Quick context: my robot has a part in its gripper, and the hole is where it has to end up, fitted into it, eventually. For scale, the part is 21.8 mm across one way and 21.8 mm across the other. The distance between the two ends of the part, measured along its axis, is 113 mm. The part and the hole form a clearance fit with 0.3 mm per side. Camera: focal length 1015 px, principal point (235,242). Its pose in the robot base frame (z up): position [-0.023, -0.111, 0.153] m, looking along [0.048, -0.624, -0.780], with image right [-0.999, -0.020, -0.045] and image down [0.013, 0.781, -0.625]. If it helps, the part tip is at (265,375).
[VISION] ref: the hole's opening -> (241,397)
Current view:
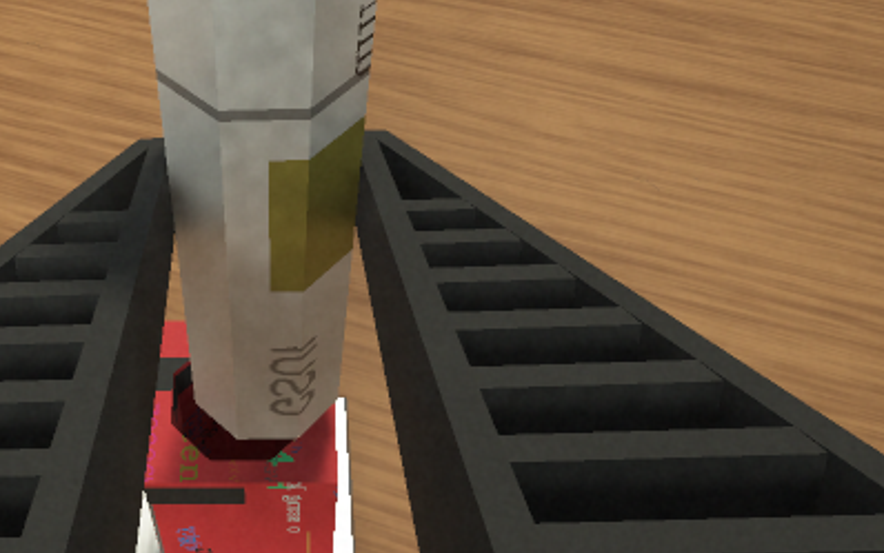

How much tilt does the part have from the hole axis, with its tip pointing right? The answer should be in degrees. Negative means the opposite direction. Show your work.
Tip at (265,375)
50 mm back along its center line: (263,151)
If it were straight, that would be at (256,152)
The difference has a component of 7.0 px right
At about 8.54 px/mm, that's 7.0 / 8.54 = 0.8 mm
Its top leans asin(0.8 / 50) = 1° that way, so its tip points left
Final answer: -1
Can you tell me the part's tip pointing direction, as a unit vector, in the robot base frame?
[0.02, 0.00, -1.00]
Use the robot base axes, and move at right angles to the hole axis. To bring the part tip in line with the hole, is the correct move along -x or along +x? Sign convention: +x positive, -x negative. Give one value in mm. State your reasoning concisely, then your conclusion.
Move right ≈ -4.0 mm, along [-1.00, -0.06, 0.00]
Move farther from the camera ≈ 0.2 mm, along [0.06, -1.00, 0.00]
x: -4.0 × -1.0 + 0.2 × 0.06 = 4.0 mm
Final answer: 4.0
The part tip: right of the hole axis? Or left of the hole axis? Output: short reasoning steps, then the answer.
Tip at (265,375), hole at (241,397)
Gap along the axis ≈ 6.4 mm
Pushed straight in, it lands at (266,396)
Its miss has a component of 25.0 px right
Scale that way ≈ 6.23 px/mm
Offset = 25.0 / 6.23 = 4.0 mm
Final answer: Right
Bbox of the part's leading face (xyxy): [195, 317, 337, 439]
